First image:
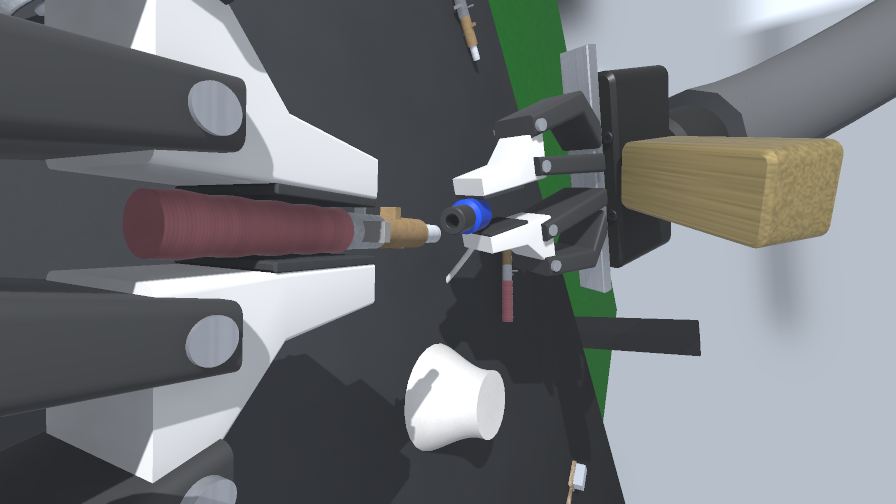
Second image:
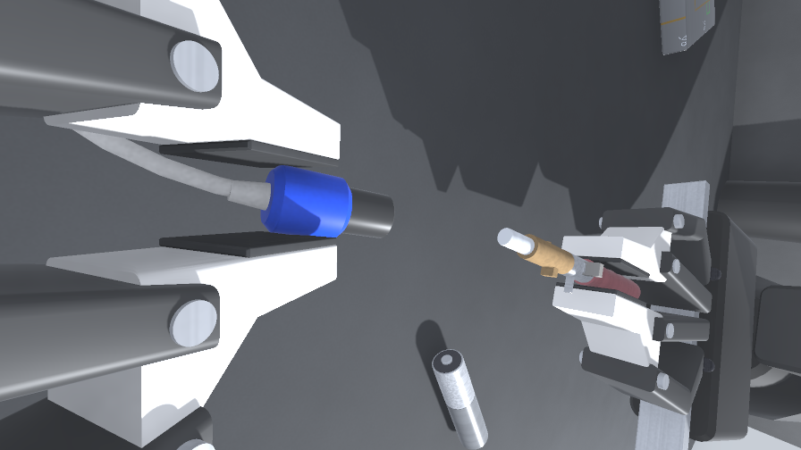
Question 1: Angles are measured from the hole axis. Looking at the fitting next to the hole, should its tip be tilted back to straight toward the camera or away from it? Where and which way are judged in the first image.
Its tip should be tilted back toward the camera.

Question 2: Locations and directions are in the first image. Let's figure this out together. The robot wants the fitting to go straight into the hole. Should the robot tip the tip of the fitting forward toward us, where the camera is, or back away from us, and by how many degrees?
Forward toward us, 3 degrees.

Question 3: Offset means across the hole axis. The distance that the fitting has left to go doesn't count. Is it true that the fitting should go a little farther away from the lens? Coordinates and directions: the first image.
Yes

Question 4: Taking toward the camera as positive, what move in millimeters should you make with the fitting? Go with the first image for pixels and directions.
-7.9 mm

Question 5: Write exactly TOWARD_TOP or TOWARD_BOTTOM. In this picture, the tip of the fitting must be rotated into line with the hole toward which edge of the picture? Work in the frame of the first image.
TOWARD_TOP

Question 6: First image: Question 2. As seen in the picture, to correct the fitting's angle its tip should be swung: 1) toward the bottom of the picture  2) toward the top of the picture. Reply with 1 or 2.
2
